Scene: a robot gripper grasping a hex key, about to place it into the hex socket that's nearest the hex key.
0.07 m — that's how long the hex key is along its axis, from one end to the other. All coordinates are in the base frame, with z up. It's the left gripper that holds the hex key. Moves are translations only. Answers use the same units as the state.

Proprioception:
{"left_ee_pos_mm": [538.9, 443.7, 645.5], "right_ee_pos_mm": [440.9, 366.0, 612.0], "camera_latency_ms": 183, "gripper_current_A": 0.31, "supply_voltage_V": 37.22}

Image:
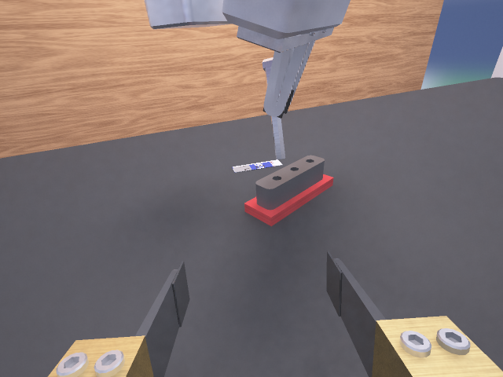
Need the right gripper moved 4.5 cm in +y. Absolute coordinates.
[440.9, 411.0, 612.0]
